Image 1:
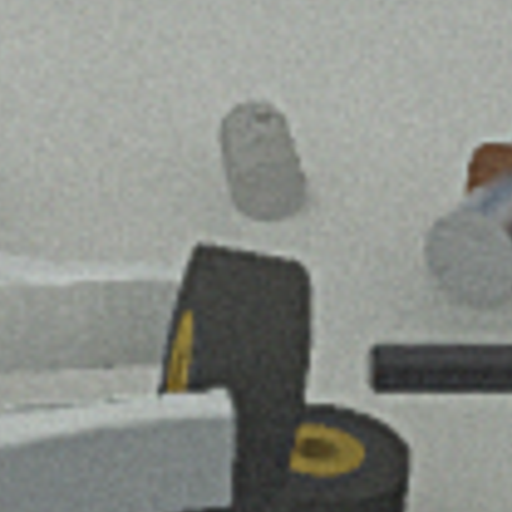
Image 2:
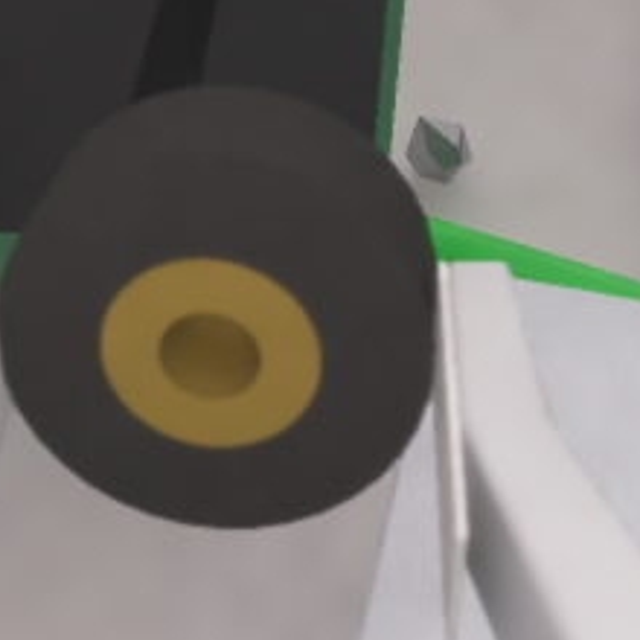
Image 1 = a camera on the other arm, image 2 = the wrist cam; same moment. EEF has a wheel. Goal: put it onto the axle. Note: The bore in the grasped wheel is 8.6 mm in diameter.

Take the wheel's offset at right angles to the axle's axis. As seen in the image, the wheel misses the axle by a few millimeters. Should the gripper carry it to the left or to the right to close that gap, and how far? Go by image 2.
To the left, 10.0 mm

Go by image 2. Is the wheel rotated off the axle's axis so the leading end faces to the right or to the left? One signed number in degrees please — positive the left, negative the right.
-5

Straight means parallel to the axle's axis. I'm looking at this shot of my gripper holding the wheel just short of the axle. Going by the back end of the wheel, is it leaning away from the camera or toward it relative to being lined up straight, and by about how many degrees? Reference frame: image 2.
Toward the camera, 8°

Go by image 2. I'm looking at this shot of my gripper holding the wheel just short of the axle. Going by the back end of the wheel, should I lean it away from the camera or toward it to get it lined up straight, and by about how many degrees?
Away from the camera, 8°

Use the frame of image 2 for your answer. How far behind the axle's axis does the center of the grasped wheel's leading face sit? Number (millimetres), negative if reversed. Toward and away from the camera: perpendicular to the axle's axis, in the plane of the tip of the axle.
-3.1

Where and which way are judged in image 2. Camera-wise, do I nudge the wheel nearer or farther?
farther
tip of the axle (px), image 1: [370, 368]
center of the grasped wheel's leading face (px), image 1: [280, 395]
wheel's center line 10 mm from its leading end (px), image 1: [209, 383]
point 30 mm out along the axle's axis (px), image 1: [161, 368]
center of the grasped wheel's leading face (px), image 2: [234, 271]
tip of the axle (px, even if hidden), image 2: [143, 186]
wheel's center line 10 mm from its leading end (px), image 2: [217, 328]
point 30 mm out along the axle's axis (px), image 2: [96, 392]
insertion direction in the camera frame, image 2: [0.02, -0.70, 0.72]
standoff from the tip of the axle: 14.7 mm
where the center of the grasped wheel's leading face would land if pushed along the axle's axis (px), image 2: [246, 179]
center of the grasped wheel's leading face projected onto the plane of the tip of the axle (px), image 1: [384, 395]

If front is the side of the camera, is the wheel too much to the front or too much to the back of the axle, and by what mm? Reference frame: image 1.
Too much to the front, 9.8 mm.
